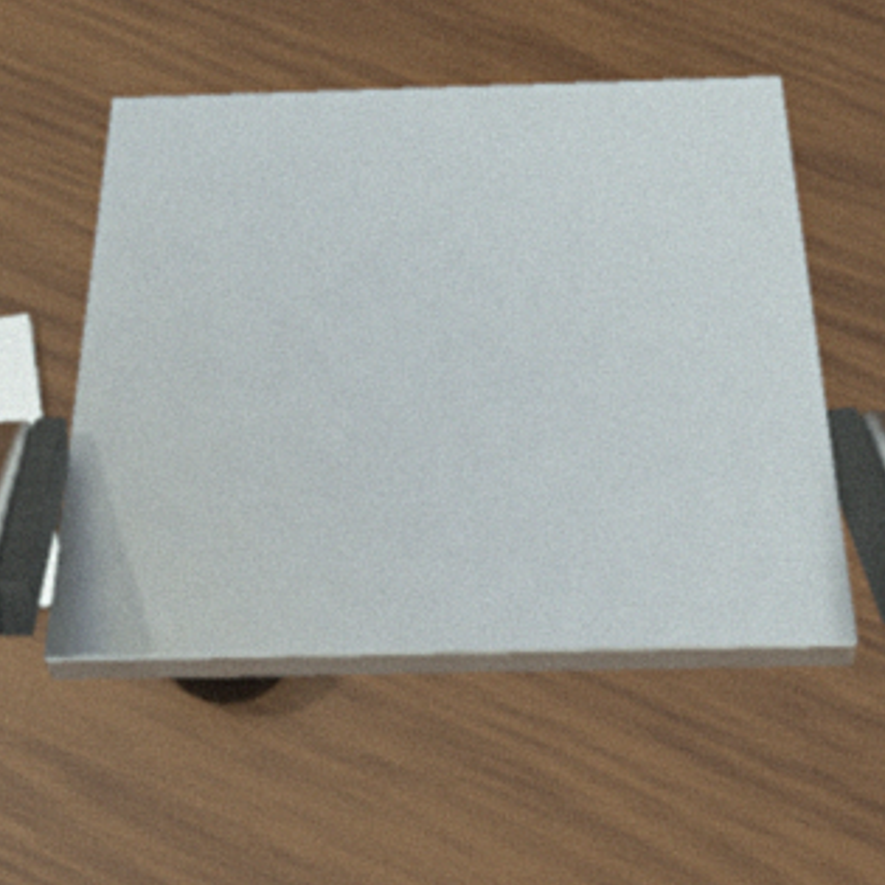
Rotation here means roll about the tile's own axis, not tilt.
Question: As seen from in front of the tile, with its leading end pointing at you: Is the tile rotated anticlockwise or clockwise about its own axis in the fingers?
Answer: Clockwise
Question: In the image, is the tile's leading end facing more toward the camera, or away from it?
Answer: Away
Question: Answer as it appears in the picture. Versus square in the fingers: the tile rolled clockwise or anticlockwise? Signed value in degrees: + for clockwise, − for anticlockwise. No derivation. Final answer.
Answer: -3
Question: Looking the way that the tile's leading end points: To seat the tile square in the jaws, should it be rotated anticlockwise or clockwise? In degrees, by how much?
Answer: Clockwise, 3°
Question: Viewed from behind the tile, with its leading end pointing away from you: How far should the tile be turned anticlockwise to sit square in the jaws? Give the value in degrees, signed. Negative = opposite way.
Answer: -3
